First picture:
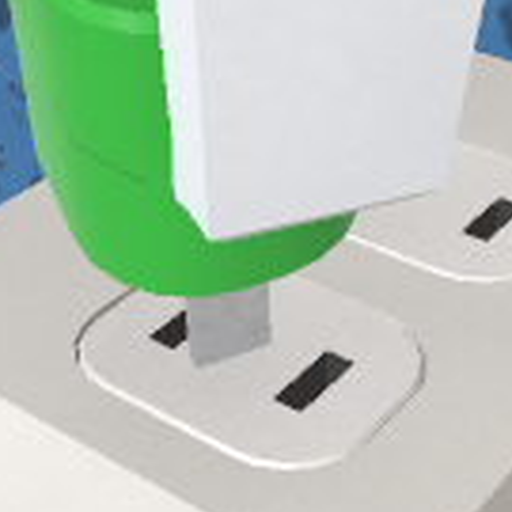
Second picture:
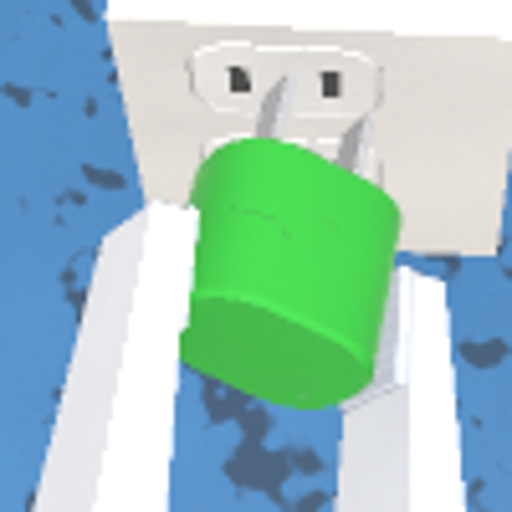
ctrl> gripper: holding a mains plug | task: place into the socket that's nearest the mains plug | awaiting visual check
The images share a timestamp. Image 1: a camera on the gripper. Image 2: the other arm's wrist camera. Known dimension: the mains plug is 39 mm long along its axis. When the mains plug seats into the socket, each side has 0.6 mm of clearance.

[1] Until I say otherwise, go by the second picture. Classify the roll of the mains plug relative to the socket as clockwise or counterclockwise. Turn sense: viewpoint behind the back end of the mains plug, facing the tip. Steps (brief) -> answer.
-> Across its tip, its midline runs from (276, 81) to (363, 126)
Matched to the socket, that would run from (269, 96) to (371, 111)
So it's rolled about 31° clockwise
Answer: clockwise
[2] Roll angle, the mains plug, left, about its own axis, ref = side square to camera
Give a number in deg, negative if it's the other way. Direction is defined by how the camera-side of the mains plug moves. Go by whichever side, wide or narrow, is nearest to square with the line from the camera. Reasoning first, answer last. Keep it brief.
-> Across its tip, its midline runs from (276, 81) to (363, 126)
Square to the camera, that would run from (270, 92) to (370, 115)
So it's rolled about 23° right
Answer: -23
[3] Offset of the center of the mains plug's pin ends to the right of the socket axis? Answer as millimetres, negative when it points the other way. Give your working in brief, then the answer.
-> Tip at (320, 104), socket at (285, 82)
Gap along the axis ≈ 3.0 mm
Pushed straight in, it lands at (321, 84)
Its miss has a component of 36.3 px right
Scale that way ≈ 7.23 px/mm
Offset = 36.3 / 7.23 = 5.0 mm
Answer: 5.0
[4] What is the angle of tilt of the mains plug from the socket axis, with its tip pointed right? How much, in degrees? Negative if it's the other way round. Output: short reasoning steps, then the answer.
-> Tip at (320, 104)
30 mm back along its center line: (277, 291)
If it were straight, that would be at (304, 314)
The difference has a component of 29.1 px left
At about 7.78 px/mm, that's 29.1 / 7.78 = 3.7 mm
Its back end leans asin(3.7 / 30) = 7° that way, so its tip points right
Answer: 7
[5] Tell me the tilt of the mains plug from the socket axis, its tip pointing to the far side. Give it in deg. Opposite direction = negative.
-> 11
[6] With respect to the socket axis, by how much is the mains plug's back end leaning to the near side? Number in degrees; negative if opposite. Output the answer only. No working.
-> 11
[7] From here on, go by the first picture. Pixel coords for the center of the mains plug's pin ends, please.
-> (201, 296)
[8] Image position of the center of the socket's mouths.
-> (249, 349)
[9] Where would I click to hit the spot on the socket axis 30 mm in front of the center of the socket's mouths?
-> (248, 12)
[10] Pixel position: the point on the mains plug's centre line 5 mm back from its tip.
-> (198, 255)
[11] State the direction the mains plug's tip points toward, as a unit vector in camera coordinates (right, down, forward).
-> [0.06, 0.74, 0.67]
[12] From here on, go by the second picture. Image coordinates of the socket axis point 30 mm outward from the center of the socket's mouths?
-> (268, 290)
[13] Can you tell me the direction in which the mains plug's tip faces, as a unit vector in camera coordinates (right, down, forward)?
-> [0.17, -0.70, 0.70]
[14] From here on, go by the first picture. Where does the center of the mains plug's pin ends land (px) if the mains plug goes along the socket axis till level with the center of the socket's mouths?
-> (202, 326)
